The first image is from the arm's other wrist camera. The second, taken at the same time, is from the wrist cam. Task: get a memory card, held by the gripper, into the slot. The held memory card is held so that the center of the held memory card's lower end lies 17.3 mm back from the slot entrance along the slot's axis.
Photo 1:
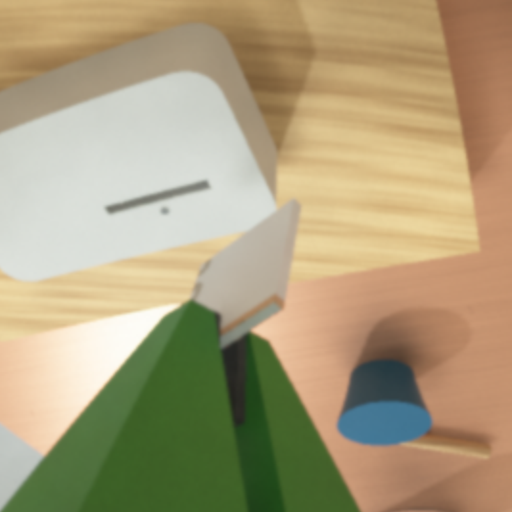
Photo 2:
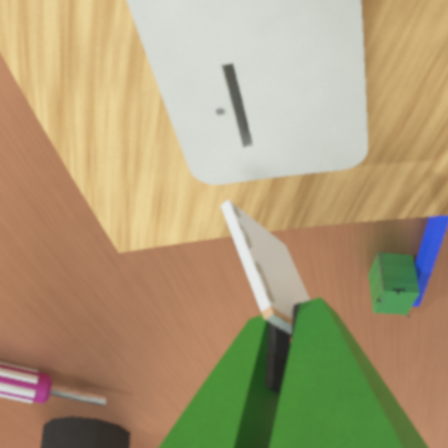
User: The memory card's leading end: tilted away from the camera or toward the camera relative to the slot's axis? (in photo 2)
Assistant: Away

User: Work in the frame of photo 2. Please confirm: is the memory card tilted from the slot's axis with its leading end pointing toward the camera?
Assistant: No

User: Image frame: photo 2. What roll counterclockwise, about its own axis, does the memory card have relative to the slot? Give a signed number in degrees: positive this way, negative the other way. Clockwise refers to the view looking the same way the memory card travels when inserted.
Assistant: 25

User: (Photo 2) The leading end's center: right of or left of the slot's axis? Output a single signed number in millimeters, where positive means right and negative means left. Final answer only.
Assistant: 4.7

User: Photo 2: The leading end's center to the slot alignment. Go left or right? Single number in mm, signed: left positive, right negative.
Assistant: 4.7

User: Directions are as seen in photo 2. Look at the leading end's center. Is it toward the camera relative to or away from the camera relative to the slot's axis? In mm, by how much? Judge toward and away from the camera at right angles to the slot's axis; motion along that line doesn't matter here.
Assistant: 21.3 mm away

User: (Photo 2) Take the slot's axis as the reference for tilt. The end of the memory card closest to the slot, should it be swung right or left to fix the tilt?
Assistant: It should be swung right.

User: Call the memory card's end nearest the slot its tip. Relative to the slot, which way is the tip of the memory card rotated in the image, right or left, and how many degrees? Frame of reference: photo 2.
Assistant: Left, 17 degrees
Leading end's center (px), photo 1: [249, 235]
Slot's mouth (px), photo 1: [156, 197]
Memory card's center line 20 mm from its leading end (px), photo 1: [232, 297]
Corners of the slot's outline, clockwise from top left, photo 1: [104, 207], [206, 180], [211, 188], [109, 214]
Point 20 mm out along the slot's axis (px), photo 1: [144, 269]
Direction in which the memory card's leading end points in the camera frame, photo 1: [0.14, -0.69, 0.71]
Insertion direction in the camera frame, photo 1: [0.04, -0.87, 0.49]
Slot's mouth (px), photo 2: [238, 108]
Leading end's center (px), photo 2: [255, 225]
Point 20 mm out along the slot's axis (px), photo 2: [235, 167]
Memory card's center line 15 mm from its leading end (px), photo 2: [274, 273]
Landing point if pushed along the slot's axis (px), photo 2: [255, 175]
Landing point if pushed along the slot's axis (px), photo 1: [253, 173]
